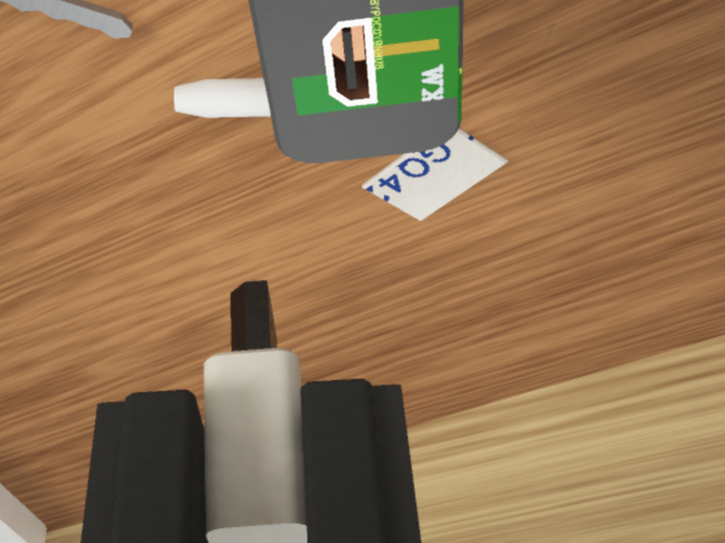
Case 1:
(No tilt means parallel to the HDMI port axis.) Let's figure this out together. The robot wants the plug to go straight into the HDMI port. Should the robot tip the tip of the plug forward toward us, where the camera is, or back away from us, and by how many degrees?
Back away from us, 5 degrees.

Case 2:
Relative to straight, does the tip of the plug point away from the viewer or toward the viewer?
toward

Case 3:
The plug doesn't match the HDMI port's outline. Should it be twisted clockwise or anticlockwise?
anticlockwise

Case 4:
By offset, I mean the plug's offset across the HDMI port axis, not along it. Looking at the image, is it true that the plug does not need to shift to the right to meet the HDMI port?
No
